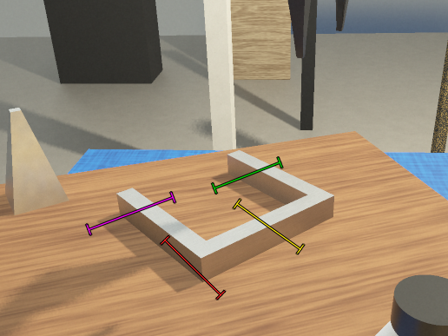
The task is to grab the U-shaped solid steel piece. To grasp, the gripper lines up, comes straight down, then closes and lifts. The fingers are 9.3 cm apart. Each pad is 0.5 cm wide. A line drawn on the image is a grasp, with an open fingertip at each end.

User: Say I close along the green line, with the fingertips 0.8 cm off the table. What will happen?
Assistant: It swings in the fingers, since they grip too far from its center of mass.
